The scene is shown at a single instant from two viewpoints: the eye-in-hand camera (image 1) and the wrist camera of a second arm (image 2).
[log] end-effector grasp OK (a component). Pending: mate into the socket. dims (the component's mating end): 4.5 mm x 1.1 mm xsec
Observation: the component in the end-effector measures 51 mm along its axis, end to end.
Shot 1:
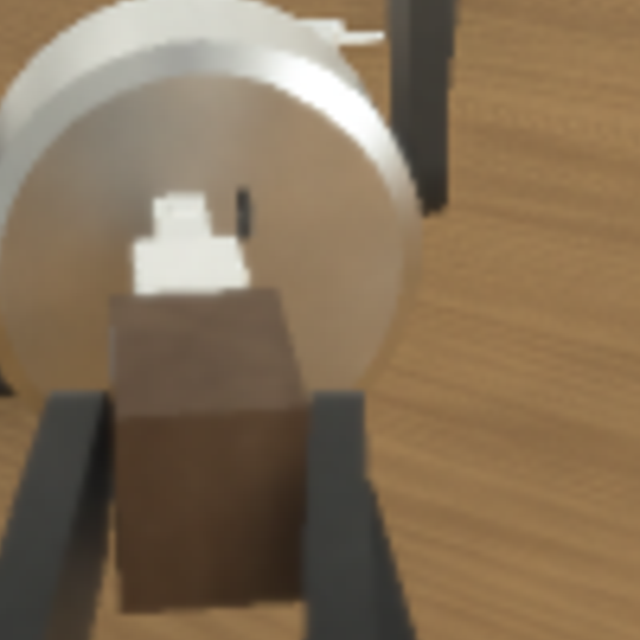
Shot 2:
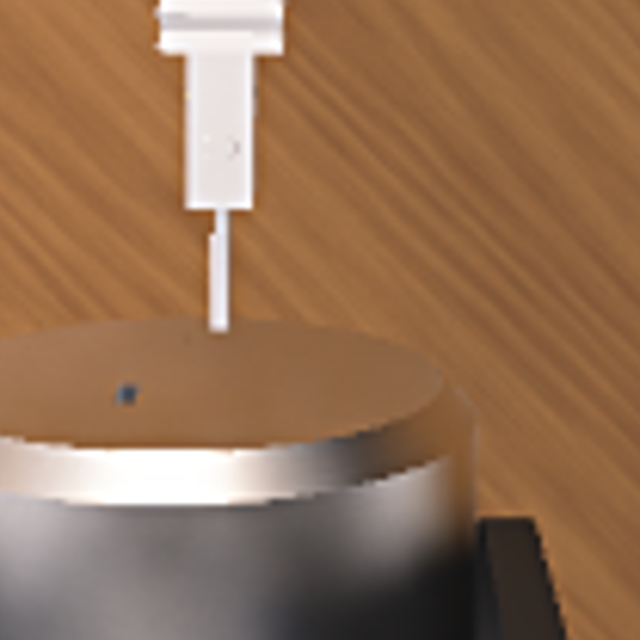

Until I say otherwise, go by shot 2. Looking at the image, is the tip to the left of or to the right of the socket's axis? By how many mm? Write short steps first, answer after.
Tip at (222, 322), socket at (126, 394)
Gap along the axis ≈ 5.1 mm
Pushed straight in, it lands at (222, 395)
Its miss has a component of 96.2 px to the right
Scale that way ≈ 14.45 px/mm
Offset = 96.2 / 14.45 = 6.7 mm
So: 6.7 mm right
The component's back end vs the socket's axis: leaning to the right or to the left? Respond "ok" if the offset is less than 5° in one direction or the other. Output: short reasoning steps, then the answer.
Tip at (222, 322)
20 mm back along its center line: (224, 34)
If it were straight, that would be at (221, 34)
The difference has a component of 2.6 px to the right
At about 14.63 px/mm, that's 2.6 / 14.63 = 0.2 mm
Its back end leans asin(0.2 / 20) = 1° that way, so its tip points to the left
So: ok
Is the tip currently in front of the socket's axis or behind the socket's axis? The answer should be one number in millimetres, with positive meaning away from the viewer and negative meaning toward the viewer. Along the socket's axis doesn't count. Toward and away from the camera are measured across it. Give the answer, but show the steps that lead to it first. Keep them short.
Shot 2: tip at (222, 322), socket at (126, 394)
Shot 1: tip at (173, 236), socket at (243, 215)
Let g be the gap along the axis, d the offset away from shot 2's camera, and s the offset to the right in shot 2
s ≈ 6.7 mm
In shot 2 it looks 4.7 mm out along the axis: 0.96 g + 0.26 d - 0.01 s = 4.7
In shot 1 it looks 0.0 mm out along the axis: 0.34 g + 0.92 d - 0.17 s = 0.0
Solving: g = 5.1 mm, d = -0.7 mm
So: -0.7
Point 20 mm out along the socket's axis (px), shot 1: (266, 296)
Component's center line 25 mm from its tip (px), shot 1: (190, 348)
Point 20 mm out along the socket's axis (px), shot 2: (124, 108)
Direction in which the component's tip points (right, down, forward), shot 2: [-0.01, 1.00, 0.07]
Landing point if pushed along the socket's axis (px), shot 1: (170, 217)
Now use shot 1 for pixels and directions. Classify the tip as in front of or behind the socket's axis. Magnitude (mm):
1.5 mm in front
